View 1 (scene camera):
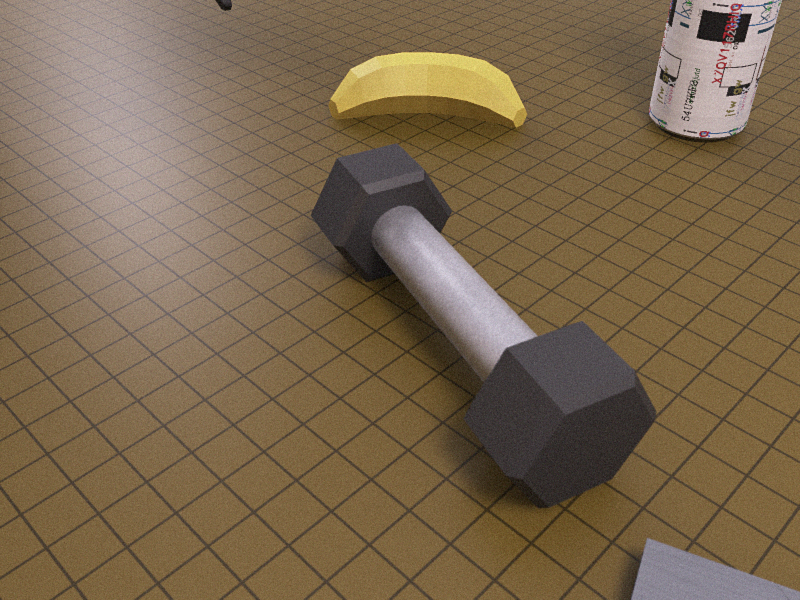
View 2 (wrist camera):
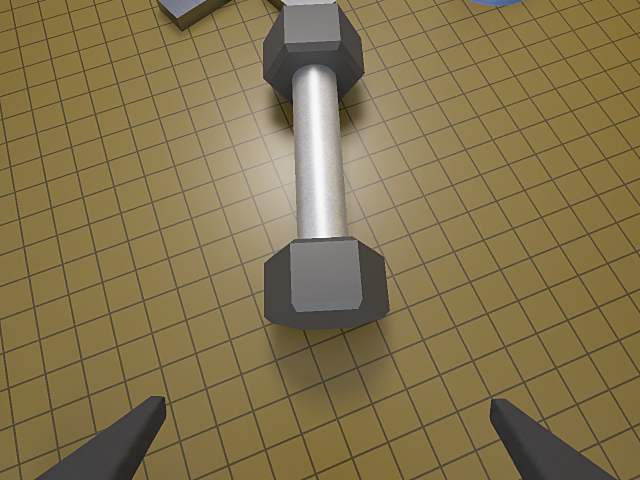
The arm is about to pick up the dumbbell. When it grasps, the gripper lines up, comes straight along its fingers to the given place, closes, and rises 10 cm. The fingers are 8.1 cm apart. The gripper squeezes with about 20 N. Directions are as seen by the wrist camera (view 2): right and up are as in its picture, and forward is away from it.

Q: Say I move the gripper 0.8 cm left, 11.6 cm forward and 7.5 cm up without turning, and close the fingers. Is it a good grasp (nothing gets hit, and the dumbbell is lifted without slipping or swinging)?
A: Yes

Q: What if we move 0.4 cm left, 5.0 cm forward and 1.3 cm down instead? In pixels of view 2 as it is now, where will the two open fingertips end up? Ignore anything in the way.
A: [203, 391] and [427, 393]

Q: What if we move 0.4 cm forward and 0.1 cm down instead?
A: [171, 404] and [484, 406]

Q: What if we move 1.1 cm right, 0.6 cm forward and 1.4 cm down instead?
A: [214, 450] and [522, 453]
